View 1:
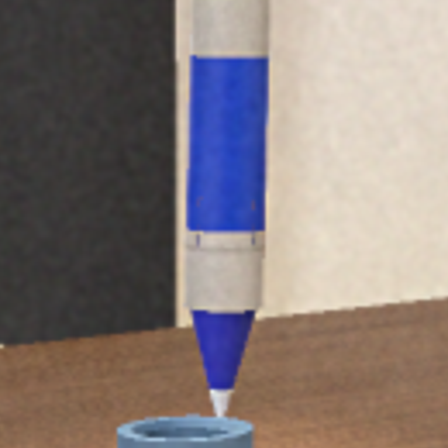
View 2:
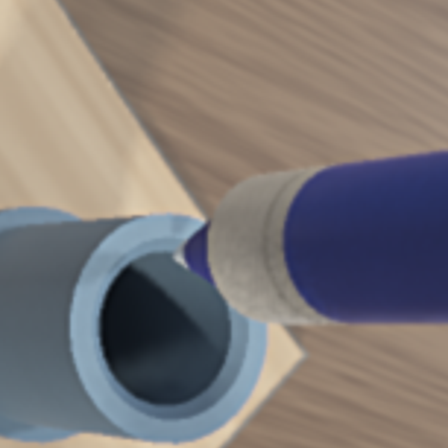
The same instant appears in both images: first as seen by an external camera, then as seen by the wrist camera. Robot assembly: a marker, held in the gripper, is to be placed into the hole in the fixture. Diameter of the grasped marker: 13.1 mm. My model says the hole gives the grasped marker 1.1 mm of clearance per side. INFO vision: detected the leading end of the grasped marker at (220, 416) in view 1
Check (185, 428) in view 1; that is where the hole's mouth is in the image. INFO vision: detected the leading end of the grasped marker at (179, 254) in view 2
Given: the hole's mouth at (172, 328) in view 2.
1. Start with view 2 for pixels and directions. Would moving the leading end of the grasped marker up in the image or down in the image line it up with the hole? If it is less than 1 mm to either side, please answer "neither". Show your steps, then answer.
Leading end at (179, 254), hole at (172, 328)
Gap along the axis ≈ 2.7 mm
Pushed straight in, it lands at (166, 255)
Its miss has a component of 73.8 px up in the image
Scale that way ≈ 10.32 px/mm
Offset = 73.8 / 10.32 = 7.2 mm
=> Down
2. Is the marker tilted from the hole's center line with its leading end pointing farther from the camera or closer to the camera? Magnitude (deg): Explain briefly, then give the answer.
If it were straight, the marker would be seen about 29° from end-on
It's seen about 27° from end-on
Its rear end leans 29 - 27 = 2° closer to the camera, so its leading end points farther from the camera
=> 2 degrees farther
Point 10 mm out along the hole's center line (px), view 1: (184, 368)
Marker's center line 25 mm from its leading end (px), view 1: (224, 265)
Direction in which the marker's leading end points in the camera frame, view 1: [-0.03, 1.00, 0.02]
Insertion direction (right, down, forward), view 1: [0.00, 1.00, 0.05]
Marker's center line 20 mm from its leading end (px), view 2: (283, 248)
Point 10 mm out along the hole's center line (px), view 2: (224, 330)
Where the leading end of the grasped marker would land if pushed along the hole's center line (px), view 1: (220, 432)
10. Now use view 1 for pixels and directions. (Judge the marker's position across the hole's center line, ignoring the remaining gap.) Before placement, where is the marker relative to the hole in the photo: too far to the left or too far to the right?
It's too far to the right.
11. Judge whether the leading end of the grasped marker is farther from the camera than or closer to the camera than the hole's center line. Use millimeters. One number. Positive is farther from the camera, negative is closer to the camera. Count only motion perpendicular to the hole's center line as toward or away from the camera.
-4.2
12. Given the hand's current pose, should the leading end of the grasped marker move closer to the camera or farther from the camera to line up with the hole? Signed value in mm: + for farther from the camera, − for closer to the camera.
4.2
